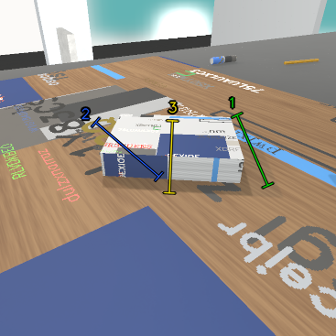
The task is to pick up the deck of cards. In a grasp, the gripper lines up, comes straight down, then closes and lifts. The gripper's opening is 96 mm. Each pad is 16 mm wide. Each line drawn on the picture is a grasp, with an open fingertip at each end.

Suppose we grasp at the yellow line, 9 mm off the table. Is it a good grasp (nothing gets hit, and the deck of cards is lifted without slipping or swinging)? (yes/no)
yes
